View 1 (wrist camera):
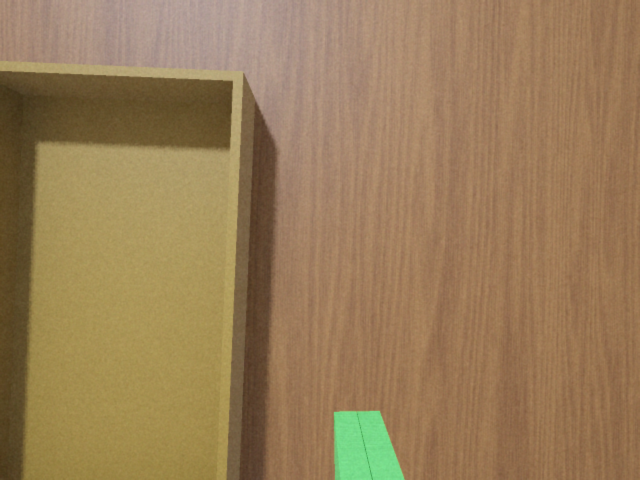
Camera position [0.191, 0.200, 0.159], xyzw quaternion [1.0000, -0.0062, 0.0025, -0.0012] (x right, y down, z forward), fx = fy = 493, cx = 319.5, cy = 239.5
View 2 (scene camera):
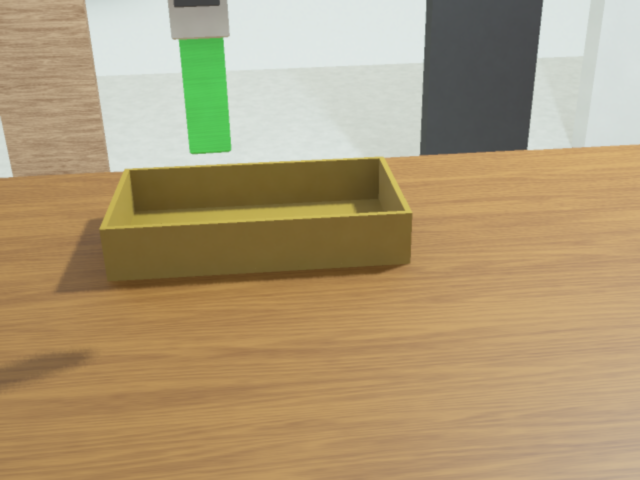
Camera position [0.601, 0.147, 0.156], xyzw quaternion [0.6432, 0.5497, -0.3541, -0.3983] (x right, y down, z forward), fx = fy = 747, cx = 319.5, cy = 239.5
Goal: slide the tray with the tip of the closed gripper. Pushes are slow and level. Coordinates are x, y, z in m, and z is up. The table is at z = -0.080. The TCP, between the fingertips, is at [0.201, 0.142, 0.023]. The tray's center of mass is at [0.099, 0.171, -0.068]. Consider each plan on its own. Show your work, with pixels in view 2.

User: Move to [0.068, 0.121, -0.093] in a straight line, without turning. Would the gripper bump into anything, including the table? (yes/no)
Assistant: Path of the gripper's tip: [210, 150] to [192, 239]
Height above the table: 0.103 m to -0.013 m
After 0.154 m, a finger hits the tray at [181, 234].
Answer: yes

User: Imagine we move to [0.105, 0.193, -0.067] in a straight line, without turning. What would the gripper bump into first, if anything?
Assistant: Path of the gripper's tip: [210, 150] to [288, 221]
Height above the table: 0.103 m to 0.013 m
Nothing is in the way.
Answer: Nothing

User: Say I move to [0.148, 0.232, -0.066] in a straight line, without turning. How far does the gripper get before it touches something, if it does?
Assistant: Path of the gripper's tip: [210, 150] to [352, 241]
Height above the table: 0.103 m to 0.014 m
After 0.101 m, a finger hits the tray at [334, 217].
Answer: About 0.101 m

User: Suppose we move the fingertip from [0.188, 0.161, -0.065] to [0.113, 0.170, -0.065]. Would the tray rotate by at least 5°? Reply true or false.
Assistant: Center of mass: [258, 221]
Path: [251, 275] to [257, 225]
The line of the push goes through the center of mass.
That leaves almost no lever to turn it.
Answer: false
